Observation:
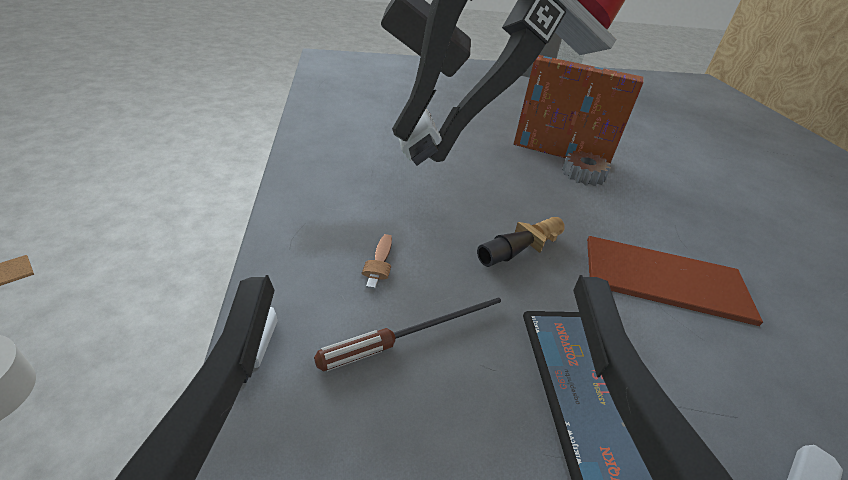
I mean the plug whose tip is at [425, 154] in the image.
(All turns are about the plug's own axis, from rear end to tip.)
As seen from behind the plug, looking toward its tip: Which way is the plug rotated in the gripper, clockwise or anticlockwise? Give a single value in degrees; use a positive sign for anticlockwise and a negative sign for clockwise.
19
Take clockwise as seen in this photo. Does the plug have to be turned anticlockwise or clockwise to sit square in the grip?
Anticlockwise
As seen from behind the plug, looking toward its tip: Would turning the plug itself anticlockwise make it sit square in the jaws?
No
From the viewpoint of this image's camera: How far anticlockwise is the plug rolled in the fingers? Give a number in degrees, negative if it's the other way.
-19
